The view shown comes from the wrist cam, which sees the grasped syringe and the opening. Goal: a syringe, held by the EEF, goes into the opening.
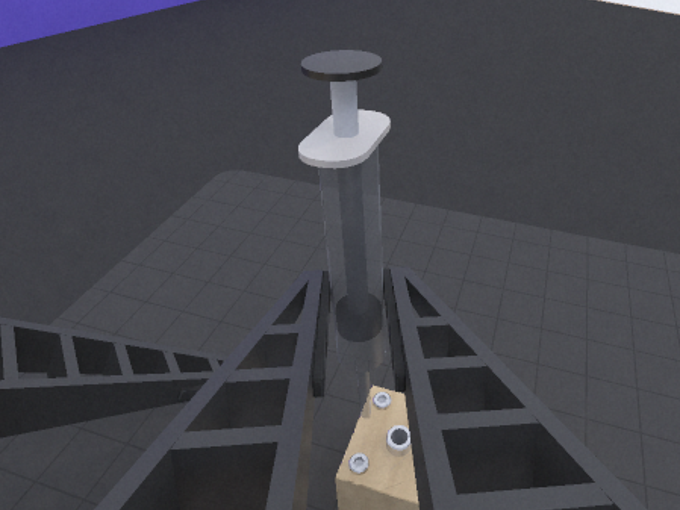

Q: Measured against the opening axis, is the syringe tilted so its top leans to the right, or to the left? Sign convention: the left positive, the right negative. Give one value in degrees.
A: 2
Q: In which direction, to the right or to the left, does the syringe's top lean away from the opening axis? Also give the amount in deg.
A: 2° left
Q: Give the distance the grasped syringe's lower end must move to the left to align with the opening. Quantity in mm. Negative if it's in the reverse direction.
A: -10.0
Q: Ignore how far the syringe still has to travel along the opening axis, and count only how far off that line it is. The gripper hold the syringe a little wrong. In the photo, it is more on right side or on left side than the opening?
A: Left side
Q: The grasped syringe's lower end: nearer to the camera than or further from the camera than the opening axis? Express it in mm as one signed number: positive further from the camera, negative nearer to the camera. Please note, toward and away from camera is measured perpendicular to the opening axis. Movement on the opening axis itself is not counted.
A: -2.6
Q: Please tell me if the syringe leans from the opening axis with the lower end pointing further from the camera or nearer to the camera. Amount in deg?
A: 4° nearer
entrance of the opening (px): (399, 436)
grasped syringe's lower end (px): (365, 414)
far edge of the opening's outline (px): (399, 428)
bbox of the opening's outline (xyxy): [390, 428, 407, 444]
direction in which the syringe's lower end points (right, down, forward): [0.01, 0.87, 0.49]
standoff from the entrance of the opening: 16.2 mm
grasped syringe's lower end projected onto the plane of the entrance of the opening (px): (366, 445)
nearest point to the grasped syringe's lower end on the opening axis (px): (400, 405)
